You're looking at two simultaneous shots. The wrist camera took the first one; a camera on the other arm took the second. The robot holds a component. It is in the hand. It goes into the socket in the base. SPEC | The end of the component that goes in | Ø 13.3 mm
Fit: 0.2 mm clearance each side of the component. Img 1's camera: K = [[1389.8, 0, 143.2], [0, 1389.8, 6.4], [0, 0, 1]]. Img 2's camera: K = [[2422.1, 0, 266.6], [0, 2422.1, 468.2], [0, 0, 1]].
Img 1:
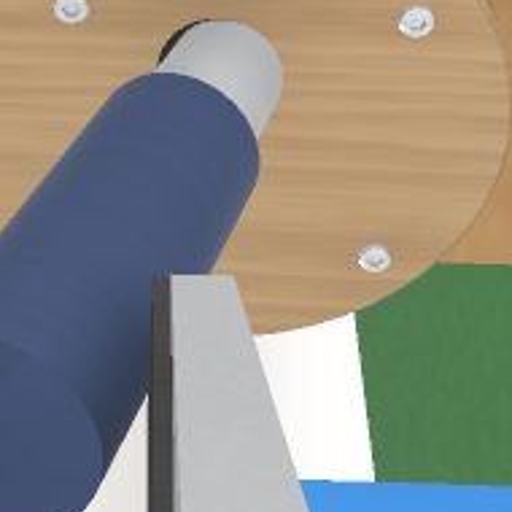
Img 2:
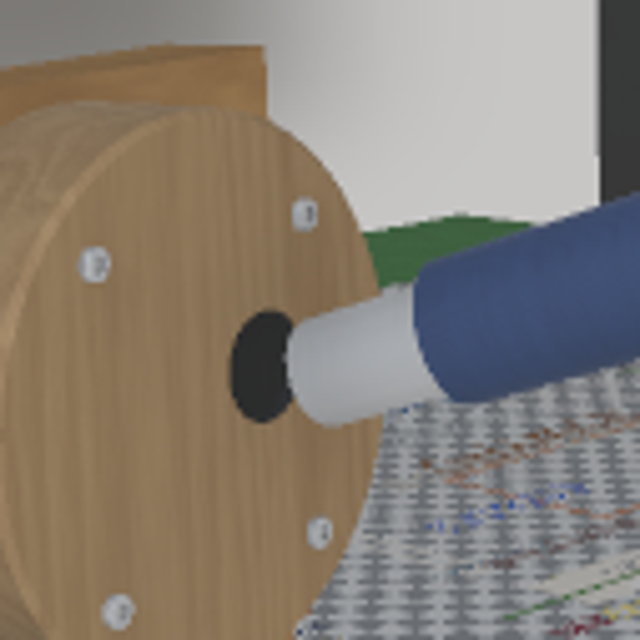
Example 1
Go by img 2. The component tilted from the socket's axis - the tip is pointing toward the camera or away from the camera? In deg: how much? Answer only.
toward, 2°
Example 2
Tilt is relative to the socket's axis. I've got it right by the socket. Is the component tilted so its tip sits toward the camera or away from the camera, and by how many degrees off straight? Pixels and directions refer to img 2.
Tip toward the camera, 2°
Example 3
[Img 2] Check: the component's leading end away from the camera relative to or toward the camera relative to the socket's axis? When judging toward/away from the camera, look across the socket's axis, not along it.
away
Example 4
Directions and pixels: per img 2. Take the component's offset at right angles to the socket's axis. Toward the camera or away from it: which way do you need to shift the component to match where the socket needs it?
Toward
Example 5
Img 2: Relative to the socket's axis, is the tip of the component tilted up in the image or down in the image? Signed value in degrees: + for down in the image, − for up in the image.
+20
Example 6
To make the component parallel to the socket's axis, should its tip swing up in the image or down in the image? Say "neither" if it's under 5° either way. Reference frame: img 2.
up
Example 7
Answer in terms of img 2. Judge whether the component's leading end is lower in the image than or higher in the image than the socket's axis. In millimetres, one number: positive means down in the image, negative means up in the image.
+0.1
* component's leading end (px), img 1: x=228, y=71
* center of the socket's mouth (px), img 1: x=215, y=67
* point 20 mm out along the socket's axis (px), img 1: x=222, y=172
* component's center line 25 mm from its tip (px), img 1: x=160, y=174
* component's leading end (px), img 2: x=318, y=374
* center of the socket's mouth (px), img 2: x=266, y=366
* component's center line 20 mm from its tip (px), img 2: x=456, y=332
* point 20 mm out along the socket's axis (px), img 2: x=398, y=384
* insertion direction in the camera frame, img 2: [-0.76, -0.13, 0.63]
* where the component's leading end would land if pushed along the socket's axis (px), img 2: x=283, y=369
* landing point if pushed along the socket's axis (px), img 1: x=226, y=45
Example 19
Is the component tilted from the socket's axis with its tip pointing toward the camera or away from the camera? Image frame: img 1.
away
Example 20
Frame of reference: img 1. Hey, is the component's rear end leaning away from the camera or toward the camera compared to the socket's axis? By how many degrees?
toward, 11°
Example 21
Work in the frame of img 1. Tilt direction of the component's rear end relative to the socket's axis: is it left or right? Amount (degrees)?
left, 18°
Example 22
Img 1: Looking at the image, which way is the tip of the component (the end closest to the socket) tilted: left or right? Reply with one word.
right
